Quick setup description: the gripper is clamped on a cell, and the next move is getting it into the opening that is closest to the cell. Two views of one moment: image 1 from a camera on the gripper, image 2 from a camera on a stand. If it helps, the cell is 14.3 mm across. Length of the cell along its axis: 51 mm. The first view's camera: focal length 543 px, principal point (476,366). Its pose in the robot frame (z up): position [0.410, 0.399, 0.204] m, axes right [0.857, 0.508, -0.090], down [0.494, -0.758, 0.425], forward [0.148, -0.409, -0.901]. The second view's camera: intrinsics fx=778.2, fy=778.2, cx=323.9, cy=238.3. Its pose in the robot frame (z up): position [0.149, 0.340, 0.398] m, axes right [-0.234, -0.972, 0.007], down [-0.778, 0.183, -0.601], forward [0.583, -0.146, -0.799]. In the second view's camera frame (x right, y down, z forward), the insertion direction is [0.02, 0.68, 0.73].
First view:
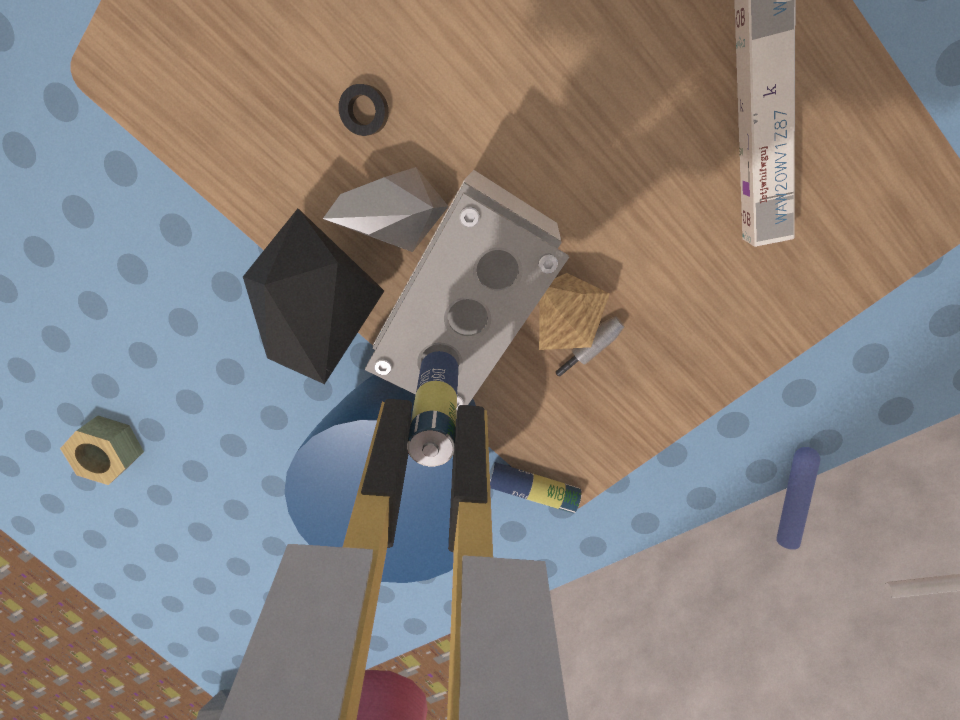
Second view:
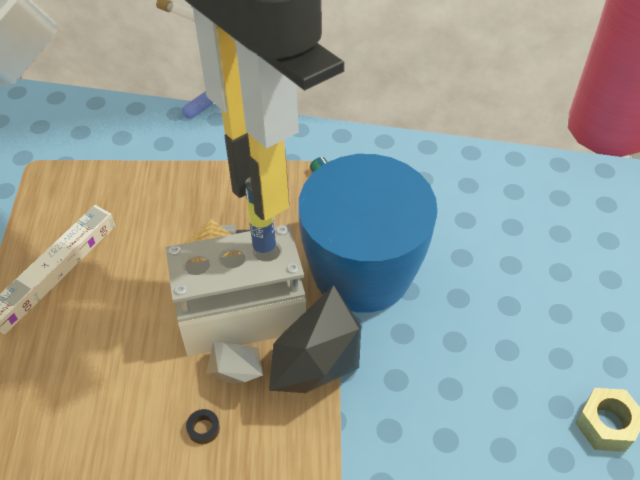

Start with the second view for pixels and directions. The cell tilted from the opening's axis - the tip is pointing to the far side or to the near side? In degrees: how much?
0 deg
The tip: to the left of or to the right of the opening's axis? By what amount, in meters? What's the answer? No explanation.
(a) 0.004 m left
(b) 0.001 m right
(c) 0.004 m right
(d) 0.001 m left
d
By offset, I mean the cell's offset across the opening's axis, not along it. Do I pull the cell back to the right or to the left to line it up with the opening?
right
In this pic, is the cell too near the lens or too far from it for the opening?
Too near
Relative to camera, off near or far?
Near
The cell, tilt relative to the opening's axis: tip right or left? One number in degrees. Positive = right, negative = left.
0
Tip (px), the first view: (439,367)
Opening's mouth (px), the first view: (440,363)
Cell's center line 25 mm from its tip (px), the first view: (435,403)
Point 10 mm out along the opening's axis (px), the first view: (438,375)
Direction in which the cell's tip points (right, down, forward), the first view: [-0.01, -0.48, 0.88]
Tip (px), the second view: (264,244)
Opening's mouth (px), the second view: (267,250)
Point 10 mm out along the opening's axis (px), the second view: (266,239)
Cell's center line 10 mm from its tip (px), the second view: (262,233)
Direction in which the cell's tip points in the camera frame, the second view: [0.02, 0.68, 0.73]
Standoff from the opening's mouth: 0.007 m
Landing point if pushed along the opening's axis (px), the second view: (265,252)
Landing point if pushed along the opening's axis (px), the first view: (440,359)
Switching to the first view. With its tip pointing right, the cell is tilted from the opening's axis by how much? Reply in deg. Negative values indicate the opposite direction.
0
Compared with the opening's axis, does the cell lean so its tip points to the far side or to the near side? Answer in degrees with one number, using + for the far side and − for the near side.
0
